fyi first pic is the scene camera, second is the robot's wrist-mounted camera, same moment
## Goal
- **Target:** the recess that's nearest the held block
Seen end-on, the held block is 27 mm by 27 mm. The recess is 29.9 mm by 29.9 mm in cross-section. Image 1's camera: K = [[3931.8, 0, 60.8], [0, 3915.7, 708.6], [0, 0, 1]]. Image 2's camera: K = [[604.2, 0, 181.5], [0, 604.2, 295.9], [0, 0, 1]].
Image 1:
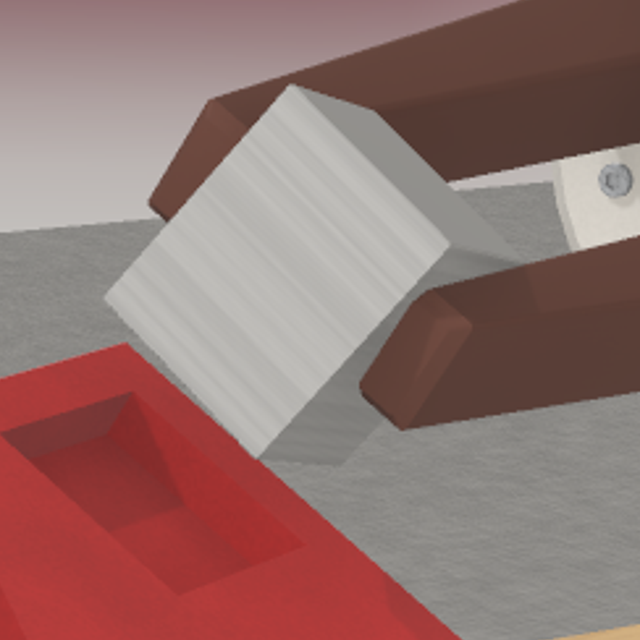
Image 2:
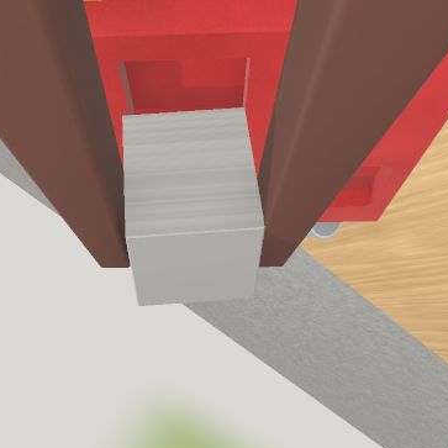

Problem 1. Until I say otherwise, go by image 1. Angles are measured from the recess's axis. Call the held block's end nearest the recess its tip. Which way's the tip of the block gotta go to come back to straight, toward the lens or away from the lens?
Away

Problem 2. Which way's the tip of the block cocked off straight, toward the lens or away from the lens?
Toward

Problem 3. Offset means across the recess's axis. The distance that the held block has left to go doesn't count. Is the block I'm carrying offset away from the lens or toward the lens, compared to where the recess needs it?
It's offset away from the lens.

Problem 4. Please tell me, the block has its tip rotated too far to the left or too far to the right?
Too far to the left.

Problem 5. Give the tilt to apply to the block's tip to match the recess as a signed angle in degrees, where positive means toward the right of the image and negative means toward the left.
+9°
